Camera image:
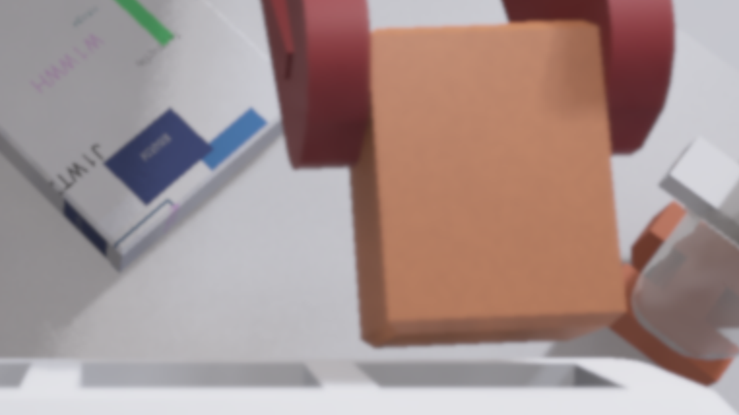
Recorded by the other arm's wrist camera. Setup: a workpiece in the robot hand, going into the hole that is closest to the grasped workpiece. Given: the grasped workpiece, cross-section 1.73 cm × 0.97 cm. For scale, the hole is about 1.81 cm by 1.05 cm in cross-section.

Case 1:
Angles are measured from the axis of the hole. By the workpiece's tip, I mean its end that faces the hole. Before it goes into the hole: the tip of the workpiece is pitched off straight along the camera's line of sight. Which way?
Toward the lens
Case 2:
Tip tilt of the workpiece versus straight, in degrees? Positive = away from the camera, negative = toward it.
-16°
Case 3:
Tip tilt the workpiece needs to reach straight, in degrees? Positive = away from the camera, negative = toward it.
+16°
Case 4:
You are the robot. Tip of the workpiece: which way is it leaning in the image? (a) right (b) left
a
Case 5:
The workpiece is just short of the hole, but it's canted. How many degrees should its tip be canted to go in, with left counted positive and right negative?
+7°
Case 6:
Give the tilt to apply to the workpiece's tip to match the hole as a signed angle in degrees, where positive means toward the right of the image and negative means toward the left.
-7°
